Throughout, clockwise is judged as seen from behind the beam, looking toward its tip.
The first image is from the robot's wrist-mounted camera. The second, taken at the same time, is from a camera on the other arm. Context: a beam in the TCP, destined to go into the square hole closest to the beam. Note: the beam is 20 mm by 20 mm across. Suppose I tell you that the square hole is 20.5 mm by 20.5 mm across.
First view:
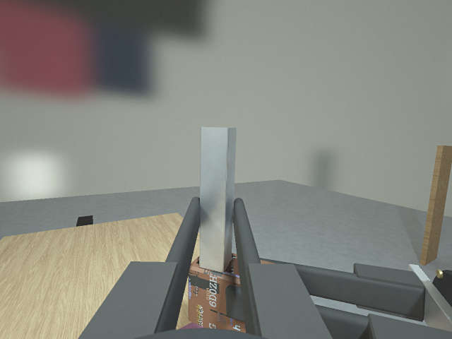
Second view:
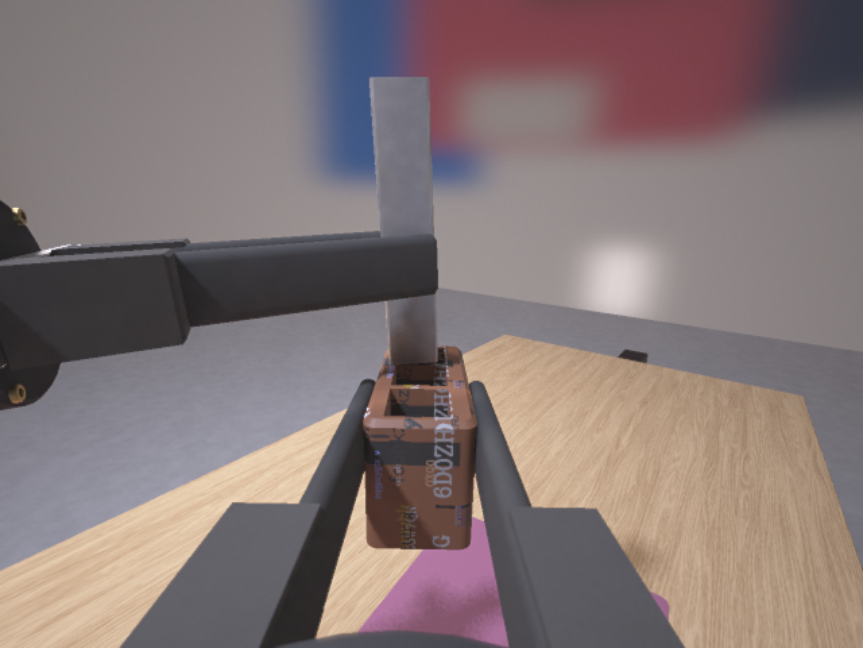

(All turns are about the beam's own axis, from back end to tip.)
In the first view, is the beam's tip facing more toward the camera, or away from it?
away
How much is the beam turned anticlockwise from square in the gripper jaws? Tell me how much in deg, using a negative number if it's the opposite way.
-19
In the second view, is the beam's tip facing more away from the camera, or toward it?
away
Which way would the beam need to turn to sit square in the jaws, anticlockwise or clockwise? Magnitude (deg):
19° anticlockwise
